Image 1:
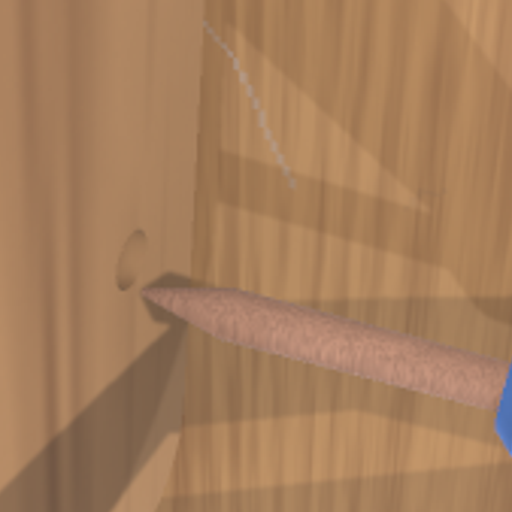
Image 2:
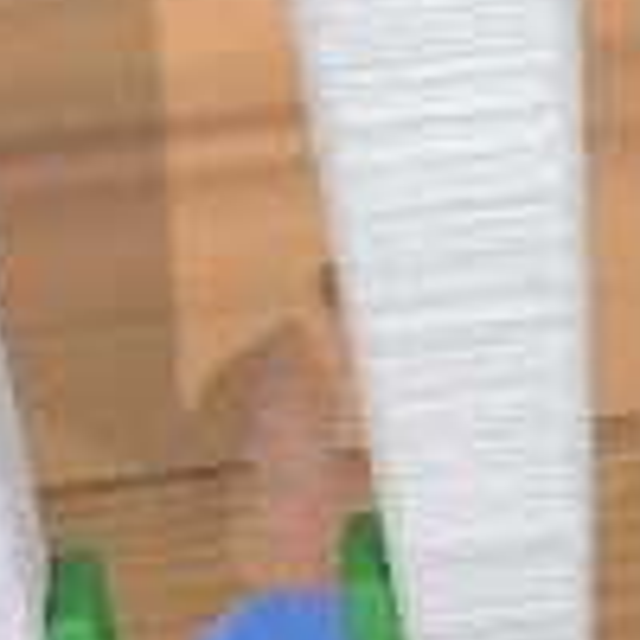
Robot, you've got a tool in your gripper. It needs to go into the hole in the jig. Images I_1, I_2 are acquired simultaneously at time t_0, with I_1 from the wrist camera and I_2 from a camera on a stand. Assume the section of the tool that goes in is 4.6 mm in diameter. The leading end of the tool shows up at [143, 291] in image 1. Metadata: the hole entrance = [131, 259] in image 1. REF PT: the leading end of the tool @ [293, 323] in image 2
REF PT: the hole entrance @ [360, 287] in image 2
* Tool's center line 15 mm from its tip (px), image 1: [323, 339]
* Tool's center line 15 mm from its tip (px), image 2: [295, 474]
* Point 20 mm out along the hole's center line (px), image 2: [366, 486]
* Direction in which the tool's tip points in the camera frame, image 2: [-0.13, -0.57, 0.81]
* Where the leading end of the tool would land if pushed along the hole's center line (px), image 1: [141, 291]
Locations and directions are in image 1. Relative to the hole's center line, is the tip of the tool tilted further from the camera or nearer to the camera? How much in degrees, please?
Nearer, 1°
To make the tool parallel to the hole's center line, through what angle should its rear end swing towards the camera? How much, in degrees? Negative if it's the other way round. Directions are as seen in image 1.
1
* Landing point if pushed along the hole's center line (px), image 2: [293, 321]
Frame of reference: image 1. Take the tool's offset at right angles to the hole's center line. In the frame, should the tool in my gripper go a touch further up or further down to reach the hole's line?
up
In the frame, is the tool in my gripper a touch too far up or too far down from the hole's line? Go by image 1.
down
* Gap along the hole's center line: 0 mm
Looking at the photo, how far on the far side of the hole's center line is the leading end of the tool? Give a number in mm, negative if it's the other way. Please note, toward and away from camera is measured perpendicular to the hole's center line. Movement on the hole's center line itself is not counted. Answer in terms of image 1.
4
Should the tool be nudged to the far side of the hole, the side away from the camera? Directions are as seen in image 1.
No
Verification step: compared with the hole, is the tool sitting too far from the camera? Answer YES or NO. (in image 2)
YES
